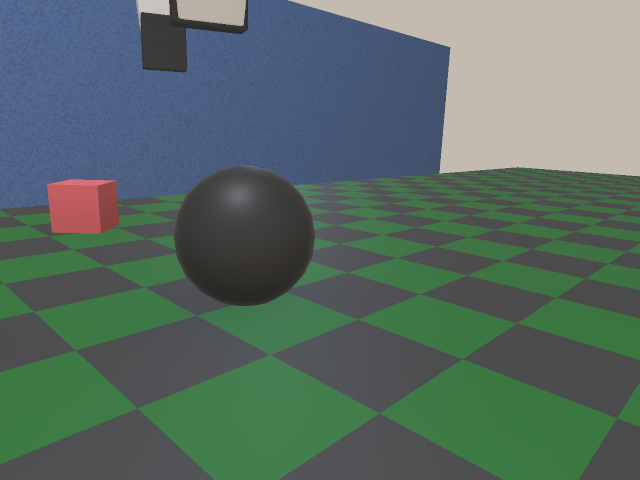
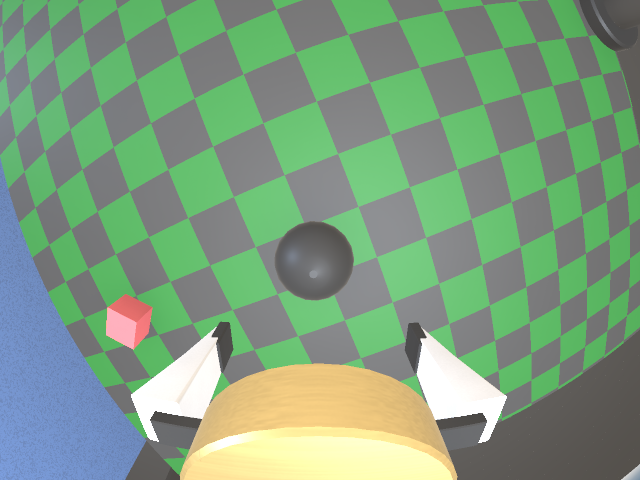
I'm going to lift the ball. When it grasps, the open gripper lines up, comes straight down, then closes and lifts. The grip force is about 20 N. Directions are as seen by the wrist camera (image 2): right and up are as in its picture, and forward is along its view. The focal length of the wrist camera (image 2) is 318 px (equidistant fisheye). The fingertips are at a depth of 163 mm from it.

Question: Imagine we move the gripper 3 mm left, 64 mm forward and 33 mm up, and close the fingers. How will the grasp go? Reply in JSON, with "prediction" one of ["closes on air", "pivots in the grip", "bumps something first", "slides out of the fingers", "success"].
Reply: {"prediction": "success"}

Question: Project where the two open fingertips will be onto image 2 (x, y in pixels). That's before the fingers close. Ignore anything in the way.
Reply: (250, 267) and (381, 267)

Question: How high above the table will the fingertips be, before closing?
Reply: 24 mm
